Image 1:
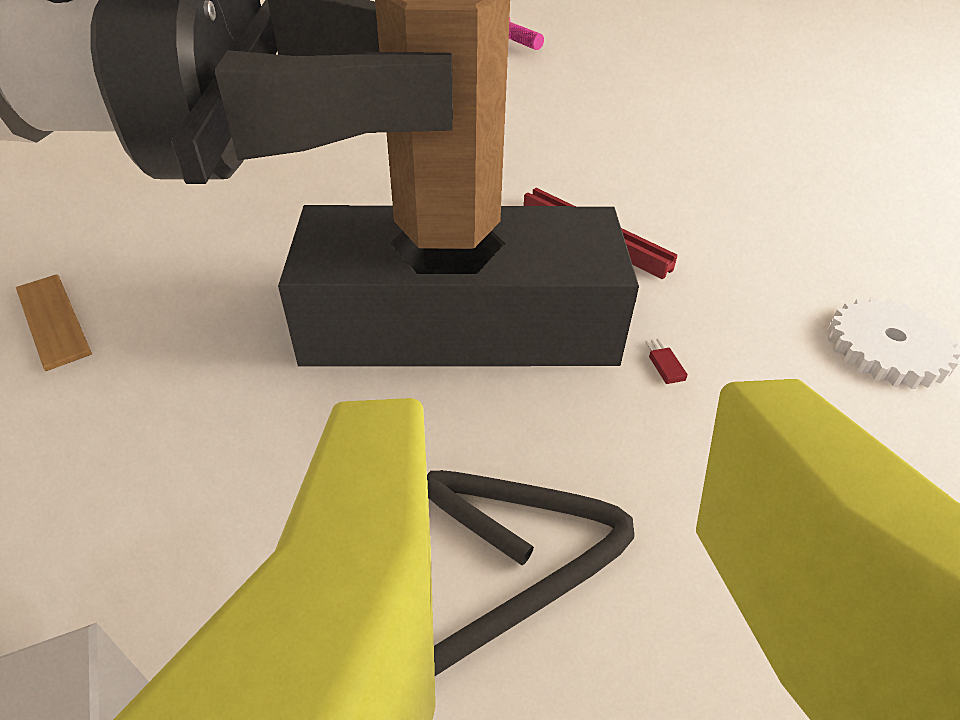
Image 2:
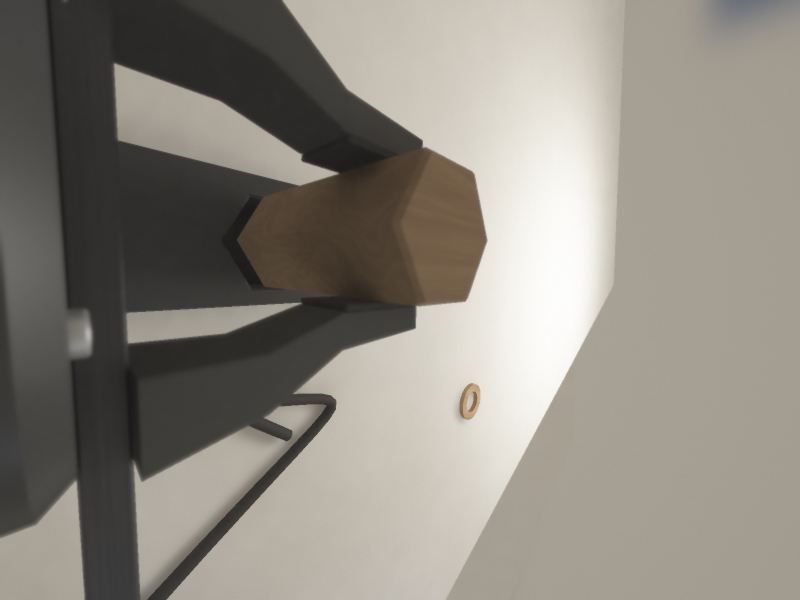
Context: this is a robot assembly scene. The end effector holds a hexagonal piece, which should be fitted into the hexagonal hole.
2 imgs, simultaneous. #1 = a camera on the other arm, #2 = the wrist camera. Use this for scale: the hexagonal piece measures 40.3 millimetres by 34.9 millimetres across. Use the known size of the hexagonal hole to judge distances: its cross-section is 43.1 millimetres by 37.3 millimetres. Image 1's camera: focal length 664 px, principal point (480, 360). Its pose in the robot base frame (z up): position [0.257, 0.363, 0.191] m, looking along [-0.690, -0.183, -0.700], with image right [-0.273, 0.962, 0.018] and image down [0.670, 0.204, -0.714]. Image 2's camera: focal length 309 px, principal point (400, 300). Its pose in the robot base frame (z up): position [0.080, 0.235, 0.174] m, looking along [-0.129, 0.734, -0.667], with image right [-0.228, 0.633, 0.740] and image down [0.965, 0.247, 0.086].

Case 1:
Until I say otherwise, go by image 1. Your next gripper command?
It's lined up and straight, so guide it straight in.
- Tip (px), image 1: (447, 223)
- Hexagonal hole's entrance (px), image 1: (447, 243)
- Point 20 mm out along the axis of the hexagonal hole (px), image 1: (446, 197)
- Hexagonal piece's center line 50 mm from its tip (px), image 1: (444, 93)
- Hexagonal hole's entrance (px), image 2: (276, 245)
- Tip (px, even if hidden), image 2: (286, 244)
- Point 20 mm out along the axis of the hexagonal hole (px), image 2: (300, 243)
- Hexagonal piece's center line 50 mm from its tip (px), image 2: (365, 239)
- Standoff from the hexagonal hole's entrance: 9 mm
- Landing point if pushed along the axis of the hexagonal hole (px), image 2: (276, 245)
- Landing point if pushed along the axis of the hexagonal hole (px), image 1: (447, 243)
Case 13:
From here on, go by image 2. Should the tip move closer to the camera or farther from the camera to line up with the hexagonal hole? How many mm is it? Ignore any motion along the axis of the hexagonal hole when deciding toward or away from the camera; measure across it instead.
0 mm
